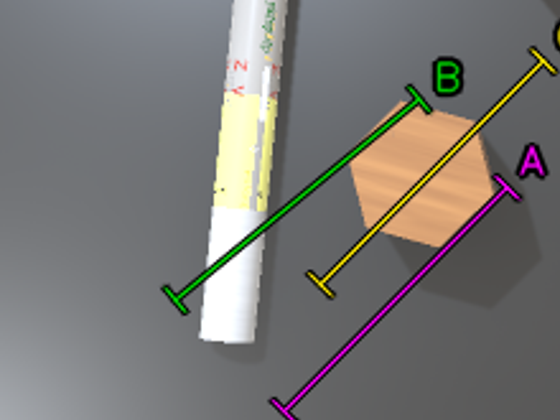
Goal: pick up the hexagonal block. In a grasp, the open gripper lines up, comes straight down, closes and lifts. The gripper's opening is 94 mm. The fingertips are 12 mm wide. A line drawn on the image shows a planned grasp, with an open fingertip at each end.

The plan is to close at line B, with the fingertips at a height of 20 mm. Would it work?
No
